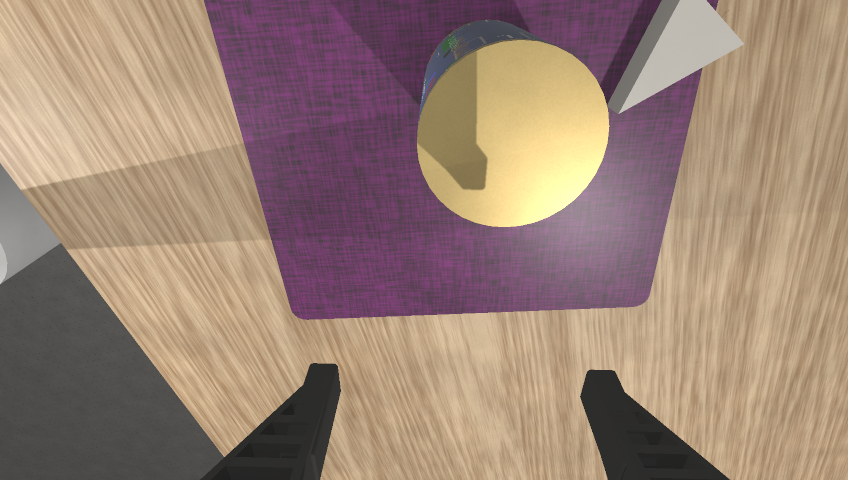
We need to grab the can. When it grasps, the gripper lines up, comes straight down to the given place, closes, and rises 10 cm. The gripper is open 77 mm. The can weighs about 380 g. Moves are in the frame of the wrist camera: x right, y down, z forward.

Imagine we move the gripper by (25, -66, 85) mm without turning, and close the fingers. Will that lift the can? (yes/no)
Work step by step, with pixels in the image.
Open fingertips: (420, 197) and (571, 199)
Their height above the table: 72 mm
Way in: clear.
The fingers overlap it by 38 mm from their tips.
They meet a corner or a slope.
That's too steep for friction to hold.
Answer: no

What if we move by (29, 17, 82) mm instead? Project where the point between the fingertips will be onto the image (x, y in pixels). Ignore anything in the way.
(505, 361)

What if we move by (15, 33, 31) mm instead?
(492, 440)

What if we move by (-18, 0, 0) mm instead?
(403, 380)

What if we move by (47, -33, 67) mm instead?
(548, 265)

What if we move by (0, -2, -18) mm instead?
(466, 393)

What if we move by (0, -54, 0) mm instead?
(460, 210)

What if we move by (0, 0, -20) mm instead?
(466, 404)
